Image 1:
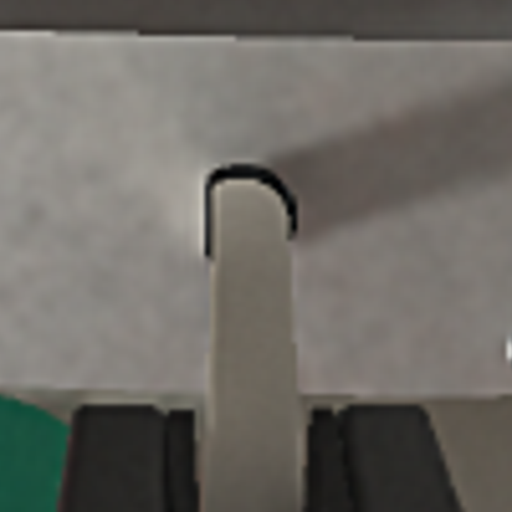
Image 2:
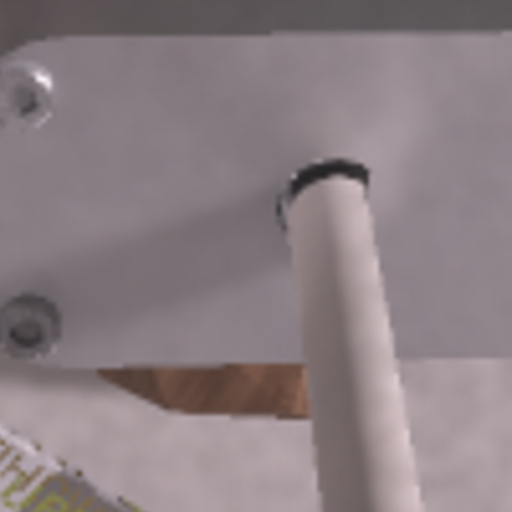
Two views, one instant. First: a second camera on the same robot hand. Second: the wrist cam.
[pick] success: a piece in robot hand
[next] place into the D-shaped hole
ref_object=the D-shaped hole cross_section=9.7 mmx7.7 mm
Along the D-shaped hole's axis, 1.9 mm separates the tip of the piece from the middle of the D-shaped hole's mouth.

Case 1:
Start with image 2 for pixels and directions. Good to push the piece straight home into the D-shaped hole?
Yes. It's lined up and straight, so slide it straight in.
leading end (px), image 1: (240, 223)
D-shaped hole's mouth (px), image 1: (241, 216)
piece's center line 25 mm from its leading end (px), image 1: (240, 333)
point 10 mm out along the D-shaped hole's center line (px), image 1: (241, 257)
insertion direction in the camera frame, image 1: [0.01, -0.15, 0.99]
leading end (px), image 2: (335, 218)
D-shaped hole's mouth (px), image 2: (333, 207)
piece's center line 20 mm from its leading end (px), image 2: (354, 344)
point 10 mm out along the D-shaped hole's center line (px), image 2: (341, 266)
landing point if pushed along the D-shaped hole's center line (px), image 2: (334, 208)
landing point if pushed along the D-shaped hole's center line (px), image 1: (240, 216)
